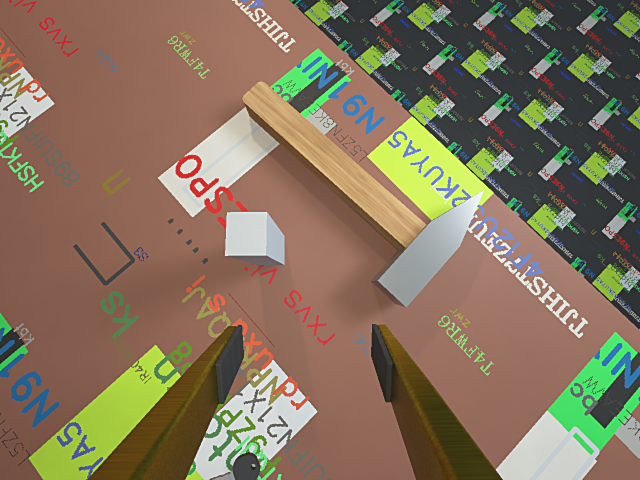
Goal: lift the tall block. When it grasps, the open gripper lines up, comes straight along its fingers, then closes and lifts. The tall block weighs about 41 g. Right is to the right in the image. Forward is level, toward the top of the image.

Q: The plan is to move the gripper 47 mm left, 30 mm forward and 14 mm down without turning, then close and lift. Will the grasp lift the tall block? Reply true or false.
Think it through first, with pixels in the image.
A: Open fingertips: (167, 278) and (279, 277)
Their height above the table: 79 mm
Way in: clear.
Between the pads: nothing. They close 11 mm short of it.
Answer: false

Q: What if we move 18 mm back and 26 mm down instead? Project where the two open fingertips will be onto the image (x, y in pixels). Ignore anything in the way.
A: (254, 363) and (363, 362)

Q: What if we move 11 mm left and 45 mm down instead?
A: (246, 326) and (341, 325)

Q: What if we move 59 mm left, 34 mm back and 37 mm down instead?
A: (159, 387) and (263, 386)
